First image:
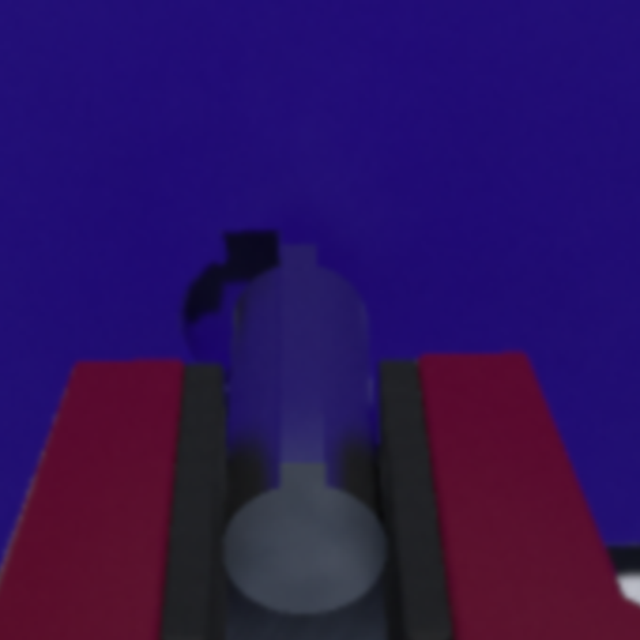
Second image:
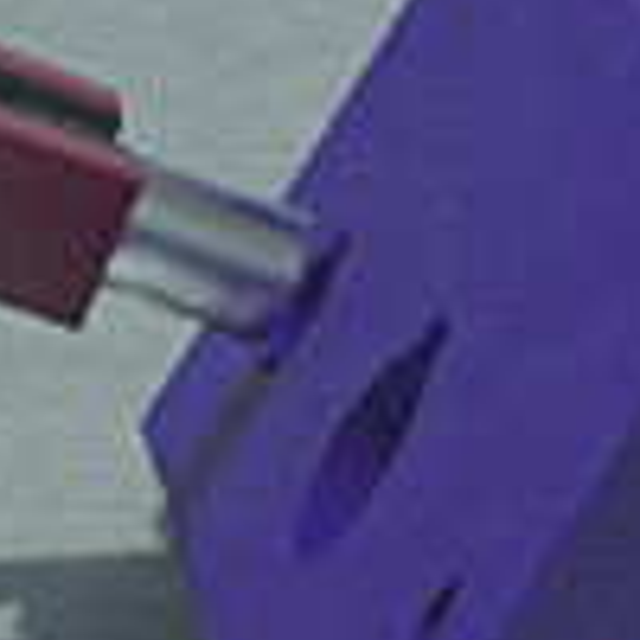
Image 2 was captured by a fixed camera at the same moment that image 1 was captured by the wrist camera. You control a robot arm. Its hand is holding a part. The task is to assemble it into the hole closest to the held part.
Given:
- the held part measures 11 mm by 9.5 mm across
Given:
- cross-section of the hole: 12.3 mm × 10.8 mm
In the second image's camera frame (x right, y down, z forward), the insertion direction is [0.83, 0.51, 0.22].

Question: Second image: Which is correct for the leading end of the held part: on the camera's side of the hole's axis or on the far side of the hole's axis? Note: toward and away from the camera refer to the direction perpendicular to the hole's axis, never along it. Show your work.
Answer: The second image: tip at [280, 290], hole at [298, 310]
The first image: tip at [299, 321], hole at [255, 324]
Let g be the gap along the axis, d the offset away from the second image's camera, and s the offset downward in the second image
s ≈ -0.7 mm
In the second image it looks 2.0 mm out along the axis: 0.97 g + 0.24 d = 2.0
In the first image it looks 3.1 mm across the axis (right is positive): -0.96 d + 0.27 s = 3.1
Solving: g = 2.9 mm, d = -3.4 mm
=> camera's side
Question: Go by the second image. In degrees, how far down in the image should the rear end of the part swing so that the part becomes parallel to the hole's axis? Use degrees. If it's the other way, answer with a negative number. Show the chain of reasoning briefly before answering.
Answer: Tip at [280, 290]
10 mm back along its center line: [164, 246]
If it were straight, that would be at [174, 228]
The difference has a component of 20.4 px down in the image
At about 12.79 px/mm, that's 20.4 / 12.79 = 1.6 mm
Its rear end leans asin(1.6 / 10) = 9° that way, so its tip points up in the image
=> -9
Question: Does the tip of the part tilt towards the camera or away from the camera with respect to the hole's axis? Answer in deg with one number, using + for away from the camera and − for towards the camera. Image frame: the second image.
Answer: -2
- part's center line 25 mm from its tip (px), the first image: [304, 550]
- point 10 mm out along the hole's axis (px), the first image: [253, 381]
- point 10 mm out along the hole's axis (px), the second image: [192, 248]
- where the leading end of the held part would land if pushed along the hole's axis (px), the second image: [311, 308]
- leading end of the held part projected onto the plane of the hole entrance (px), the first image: [299, 306]
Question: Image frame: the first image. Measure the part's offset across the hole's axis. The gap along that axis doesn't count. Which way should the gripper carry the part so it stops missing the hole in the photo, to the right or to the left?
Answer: It should carry it to the left.
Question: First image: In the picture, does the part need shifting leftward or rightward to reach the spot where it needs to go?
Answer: It needs shifting leftward.
